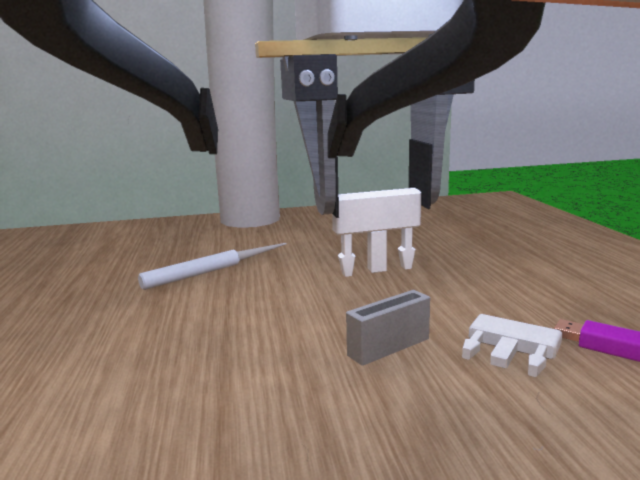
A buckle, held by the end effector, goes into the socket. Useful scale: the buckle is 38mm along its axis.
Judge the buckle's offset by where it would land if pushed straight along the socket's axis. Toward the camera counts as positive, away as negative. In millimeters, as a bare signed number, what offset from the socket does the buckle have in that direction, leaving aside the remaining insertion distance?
3.0
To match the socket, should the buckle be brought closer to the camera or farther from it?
Farther
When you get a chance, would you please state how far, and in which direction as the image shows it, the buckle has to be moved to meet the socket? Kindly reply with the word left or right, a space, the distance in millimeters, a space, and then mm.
right 5.9 mm
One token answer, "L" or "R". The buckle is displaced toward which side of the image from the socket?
L
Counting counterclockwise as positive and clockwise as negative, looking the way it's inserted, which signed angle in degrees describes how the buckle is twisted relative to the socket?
-20°
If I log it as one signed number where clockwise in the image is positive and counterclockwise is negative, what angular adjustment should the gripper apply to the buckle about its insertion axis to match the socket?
-20°
